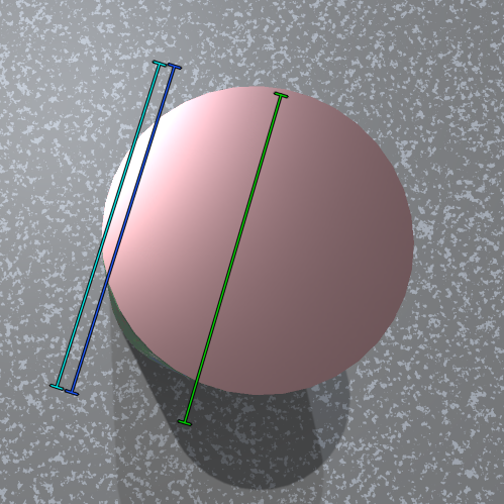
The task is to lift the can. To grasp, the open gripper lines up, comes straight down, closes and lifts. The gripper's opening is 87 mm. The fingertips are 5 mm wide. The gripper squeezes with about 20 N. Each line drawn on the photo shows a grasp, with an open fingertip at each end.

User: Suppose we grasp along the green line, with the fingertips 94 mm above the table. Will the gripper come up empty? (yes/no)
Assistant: no
